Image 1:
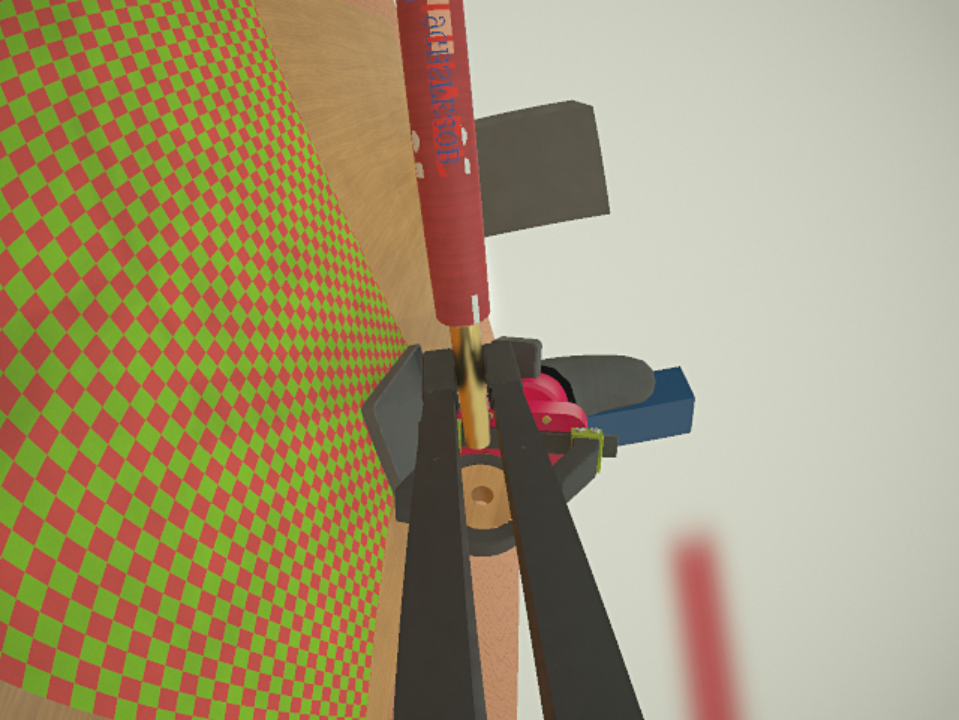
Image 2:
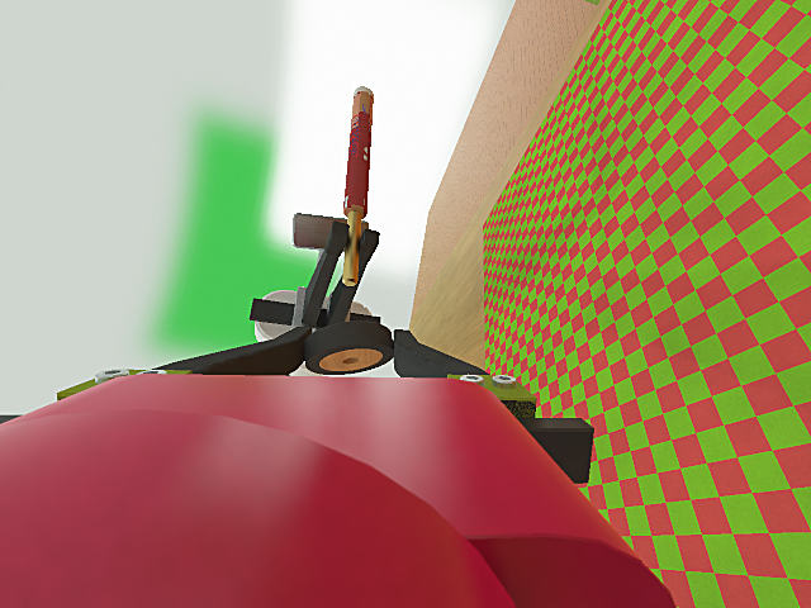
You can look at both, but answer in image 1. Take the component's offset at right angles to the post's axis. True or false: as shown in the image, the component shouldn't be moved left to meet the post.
True

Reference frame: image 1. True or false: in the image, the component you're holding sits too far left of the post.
True

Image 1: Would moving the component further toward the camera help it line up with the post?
Yes

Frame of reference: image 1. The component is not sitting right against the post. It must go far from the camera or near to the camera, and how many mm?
Near to the camera, by 3.6 mm.

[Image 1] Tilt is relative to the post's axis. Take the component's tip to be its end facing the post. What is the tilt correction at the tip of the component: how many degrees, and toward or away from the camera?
7° away from the camera

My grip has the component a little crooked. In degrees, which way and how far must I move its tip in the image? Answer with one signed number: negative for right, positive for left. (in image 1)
9°
